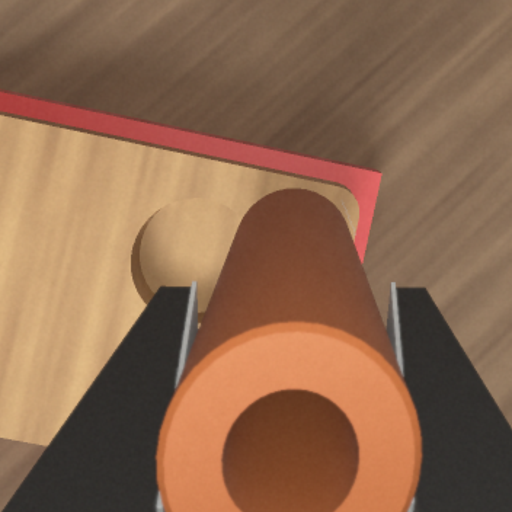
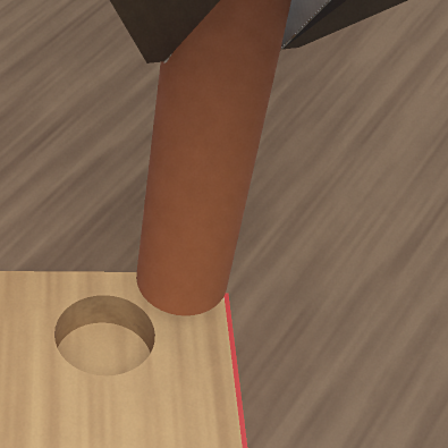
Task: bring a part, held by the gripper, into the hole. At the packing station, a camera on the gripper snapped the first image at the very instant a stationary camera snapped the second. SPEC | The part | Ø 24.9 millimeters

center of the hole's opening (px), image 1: [193, 260]
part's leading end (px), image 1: [293, 246]
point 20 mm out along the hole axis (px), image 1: [183, 275]
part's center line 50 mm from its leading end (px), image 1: [292, 297]
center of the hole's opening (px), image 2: [104, 334]
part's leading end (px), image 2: [181, 279]
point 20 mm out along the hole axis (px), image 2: [107, 287]
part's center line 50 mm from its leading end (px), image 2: [204, 146]
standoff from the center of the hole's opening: 0.013 m
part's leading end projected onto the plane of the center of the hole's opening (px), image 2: [177, 309]
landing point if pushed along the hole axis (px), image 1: [293, 239]

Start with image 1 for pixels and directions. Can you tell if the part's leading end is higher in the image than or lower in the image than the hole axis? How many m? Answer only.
higher, 0.004 m

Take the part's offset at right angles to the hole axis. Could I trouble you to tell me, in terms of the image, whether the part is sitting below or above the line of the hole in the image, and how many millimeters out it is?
Above, 4 mm

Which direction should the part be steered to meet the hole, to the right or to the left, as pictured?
It should be steered to the left.

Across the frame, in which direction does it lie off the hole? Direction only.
right

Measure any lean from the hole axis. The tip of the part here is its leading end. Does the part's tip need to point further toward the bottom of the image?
Yes

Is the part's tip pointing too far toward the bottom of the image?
No

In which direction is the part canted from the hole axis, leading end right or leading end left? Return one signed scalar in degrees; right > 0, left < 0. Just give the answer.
0

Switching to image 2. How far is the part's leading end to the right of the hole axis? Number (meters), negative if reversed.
0.019

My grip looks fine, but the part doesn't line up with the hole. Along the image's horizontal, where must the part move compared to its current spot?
To the left of it.

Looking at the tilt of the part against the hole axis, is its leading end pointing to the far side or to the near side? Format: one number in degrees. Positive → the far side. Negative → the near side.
1
